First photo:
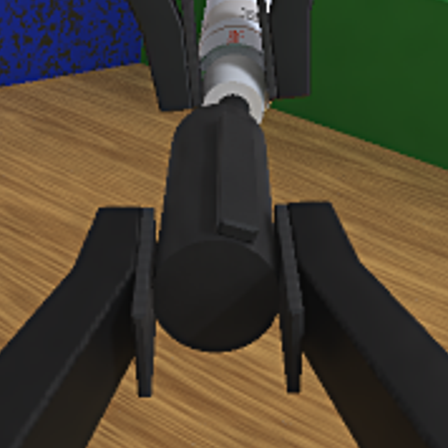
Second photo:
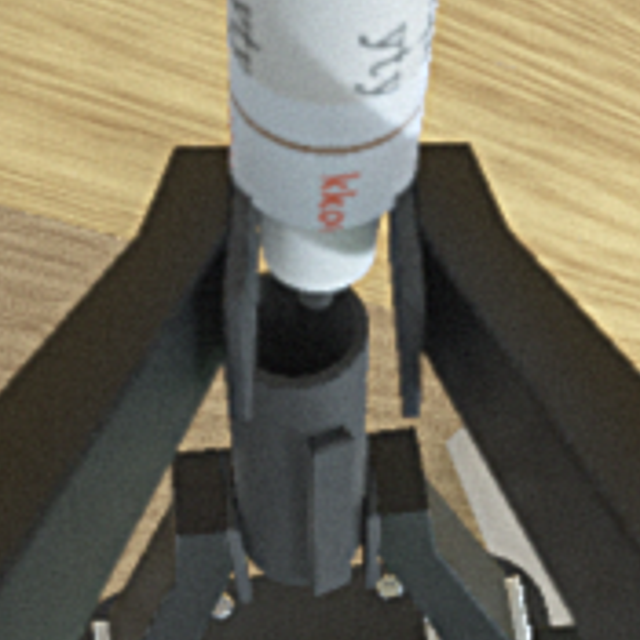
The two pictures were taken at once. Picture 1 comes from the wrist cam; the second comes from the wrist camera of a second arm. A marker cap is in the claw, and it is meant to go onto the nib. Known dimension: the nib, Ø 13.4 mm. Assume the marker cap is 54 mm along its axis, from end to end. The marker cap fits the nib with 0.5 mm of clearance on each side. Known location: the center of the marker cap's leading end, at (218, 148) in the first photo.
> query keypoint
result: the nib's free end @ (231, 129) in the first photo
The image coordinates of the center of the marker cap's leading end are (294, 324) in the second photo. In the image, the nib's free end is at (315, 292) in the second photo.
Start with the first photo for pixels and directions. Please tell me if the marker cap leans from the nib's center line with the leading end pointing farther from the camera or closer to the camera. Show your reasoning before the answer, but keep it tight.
If it were straight, the marker cap would be seen about 24° from end-on
It's seen about 22° from end-on
Its rear end leans 24 - 22 = 2° closer to the camera, so its leading end points farther from the camera
Answer: Farther

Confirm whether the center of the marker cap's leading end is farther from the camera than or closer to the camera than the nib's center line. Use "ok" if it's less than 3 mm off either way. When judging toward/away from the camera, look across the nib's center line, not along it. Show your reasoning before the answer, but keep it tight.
The first photo: leading end at (218, 148), nib at (231, 129)
The second photo: leading end at (294, 324), nib at (315, 292)
Let g be the gap along the axis, d the offset away from the first photo's camera, and s the offset to the right in the first photo
s ≈ -2.1 mm
In the first photo it looks 3.6 mm out along the axis: 0.4 g + 0.92 d + 0.01 s = 3.6
In the second photo it looks 3.8 mm out along the axis: 0.55 g - 0.81 d - 0.21 s = 3.8
Solving: g = 7.3 mm, d = 0.8 mm
Answer: ok

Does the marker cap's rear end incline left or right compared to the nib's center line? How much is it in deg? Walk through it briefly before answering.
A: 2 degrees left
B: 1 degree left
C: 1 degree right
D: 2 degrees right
Leading end at (218, 148)
50 mm back along its center line: (215, 285)
If it were straight, that would be at (204, 299)
The difference has a component of 10.4 px right
At about 7.33 px/mm, that's 10.4 / 7.33 = 1.4 mm
Its rear end leans asin(1.4 / 50) = 2° that way, so its leading end points left
Answer: D
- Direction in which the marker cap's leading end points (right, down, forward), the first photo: [0.02, -0.40, 0.92]
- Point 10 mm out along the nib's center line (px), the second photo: (312, 339)
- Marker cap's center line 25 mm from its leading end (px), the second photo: (297, 434)
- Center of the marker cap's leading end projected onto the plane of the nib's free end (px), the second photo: (295, 289)
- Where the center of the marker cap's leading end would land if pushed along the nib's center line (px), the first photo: (220, 132)

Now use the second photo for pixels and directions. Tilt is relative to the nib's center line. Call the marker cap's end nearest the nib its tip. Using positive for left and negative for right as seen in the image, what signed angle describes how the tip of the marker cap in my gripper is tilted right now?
2°

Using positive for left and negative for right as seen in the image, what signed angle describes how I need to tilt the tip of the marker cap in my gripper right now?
-2°
